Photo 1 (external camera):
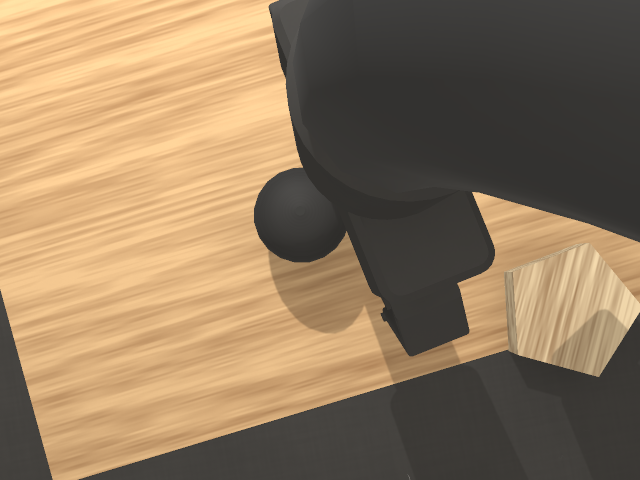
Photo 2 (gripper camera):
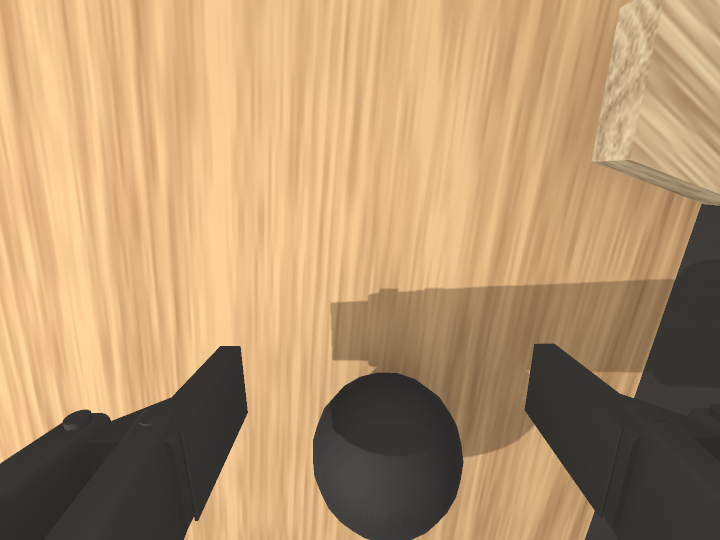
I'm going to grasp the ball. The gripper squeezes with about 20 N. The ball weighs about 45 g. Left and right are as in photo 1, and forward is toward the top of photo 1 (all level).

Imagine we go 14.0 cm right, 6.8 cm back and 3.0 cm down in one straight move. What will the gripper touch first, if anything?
The pentagonal block
